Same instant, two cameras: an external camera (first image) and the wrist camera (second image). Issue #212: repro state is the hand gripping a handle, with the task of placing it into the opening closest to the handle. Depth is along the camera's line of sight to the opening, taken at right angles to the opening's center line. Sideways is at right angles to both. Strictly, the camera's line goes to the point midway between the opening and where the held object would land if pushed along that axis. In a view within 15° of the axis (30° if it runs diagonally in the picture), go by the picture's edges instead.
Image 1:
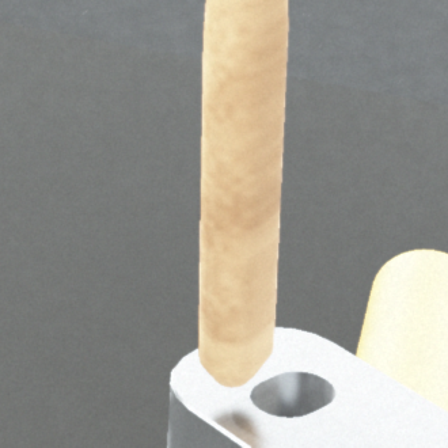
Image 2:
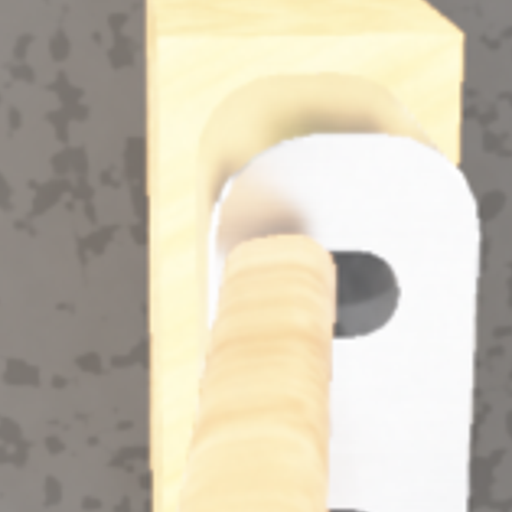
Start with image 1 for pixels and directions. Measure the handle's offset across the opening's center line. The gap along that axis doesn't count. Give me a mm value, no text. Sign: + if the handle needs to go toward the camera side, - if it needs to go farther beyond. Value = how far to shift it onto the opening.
-1.7
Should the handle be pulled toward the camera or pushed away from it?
pushed
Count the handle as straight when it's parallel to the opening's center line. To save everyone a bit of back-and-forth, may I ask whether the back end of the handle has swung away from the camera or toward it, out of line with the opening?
Toward
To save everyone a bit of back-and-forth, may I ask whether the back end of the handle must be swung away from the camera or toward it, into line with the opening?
Away
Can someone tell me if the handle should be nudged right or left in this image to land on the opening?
It should be nudged right.
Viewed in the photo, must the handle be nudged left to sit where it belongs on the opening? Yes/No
No
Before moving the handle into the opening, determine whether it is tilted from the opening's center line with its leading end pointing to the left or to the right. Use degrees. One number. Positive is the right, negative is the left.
1
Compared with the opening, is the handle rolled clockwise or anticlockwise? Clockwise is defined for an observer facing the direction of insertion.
anticlockwise
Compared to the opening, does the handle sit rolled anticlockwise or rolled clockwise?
anticlockwise
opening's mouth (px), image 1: (293, 394)
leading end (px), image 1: (235, 372)
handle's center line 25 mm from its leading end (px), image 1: (239, 239)
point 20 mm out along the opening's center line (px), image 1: (302, 279)
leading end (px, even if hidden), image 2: (279, 262)
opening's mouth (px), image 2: (340, 294)
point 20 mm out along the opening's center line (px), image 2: (363, 351)
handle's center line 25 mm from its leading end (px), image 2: (269, 353)
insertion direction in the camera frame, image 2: [0.00, -0.29, 0.96]
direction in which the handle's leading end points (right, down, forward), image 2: [0.12, -0.37, 0.92]
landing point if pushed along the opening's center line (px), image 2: (276, 252)
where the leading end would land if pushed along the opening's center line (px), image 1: (234, 395)
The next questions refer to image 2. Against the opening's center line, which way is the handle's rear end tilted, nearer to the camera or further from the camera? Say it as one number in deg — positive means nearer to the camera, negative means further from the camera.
-2
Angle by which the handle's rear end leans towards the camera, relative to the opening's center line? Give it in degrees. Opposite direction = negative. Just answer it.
-2
